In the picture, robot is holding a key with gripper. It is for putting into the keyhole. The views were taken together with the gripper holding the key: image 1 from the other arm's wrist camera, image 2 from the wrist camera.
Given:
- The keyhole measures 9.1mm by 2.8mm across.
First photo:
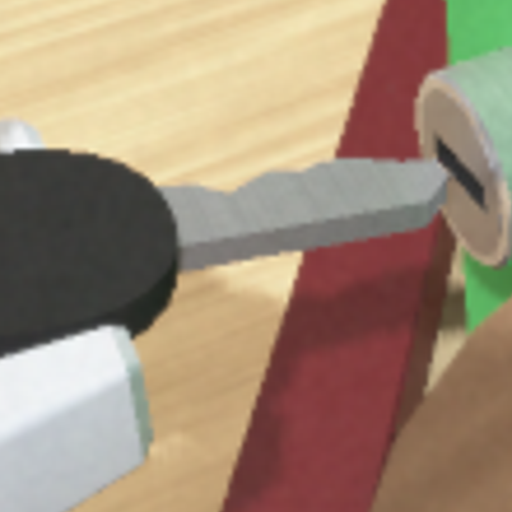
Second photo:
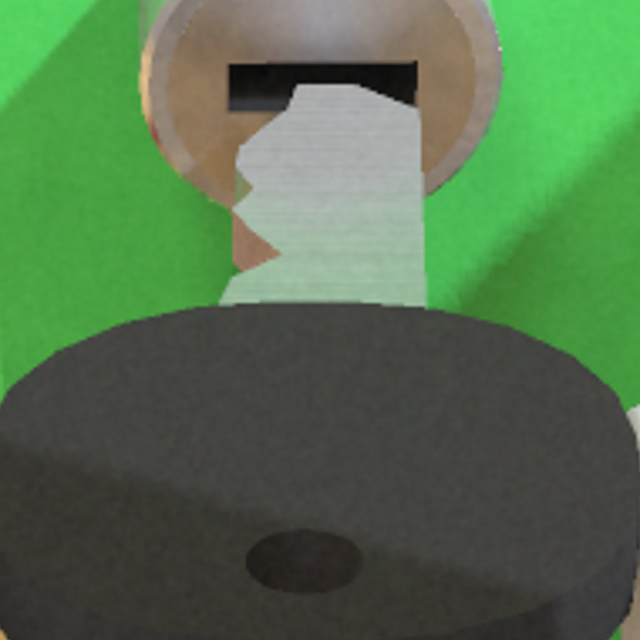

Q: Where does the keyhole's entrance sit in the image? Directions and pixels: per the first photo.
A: (460, 171)

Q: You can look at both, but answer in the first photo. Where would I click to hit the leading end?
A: (441, 179)

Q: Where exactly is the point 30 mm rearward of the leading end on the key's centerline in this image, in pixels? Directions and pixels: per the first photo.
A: (80, 243)

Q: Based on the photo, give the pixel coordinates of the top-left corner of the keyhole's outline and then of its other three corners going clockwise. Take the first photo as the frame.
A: (435, 131), (484, 187), (486, 213), (437, 157)

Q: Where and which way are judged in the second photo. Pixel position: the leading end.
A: (325, 108)

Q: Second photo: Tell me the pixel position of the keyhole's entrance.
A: (322, 86)

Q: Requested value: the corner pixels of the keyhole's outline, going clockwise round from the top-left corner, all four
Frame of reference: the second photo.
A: (227, 63), (418, 60), (415, 110), (227, 112)

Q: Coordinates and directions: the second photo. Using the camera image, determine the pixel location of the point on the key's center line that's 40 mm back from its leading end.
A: (306, 571)

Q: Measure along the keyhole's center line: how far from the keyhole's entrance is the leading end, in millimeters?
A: 2 mm

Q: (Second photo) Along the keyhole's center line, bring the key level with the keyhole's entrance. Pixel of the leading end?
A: (323, 87)

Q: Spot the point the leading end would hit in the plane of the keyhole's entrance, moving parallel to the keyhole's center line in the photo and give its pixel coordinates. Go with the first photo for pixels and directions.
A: (460, 172)

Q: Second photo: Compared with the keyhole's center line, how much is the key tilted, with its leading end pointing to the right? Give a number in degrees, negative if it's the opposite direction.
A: +3.5

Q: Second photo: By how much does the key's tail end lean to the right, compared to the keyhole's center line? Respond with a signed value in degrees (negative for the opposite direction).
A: -3.5

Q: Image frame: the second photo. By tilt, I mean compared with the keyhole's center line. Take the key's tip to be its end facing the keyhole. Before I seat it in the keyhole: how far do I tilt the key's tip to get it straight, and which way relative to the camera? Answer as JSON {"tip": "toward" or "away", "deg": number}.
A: {"tip": "toward", "deg": 10.3}

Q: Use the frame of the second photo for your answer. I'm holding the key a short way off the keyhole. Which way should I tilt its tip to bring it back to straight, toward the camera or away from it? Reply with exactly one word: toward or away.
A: toward
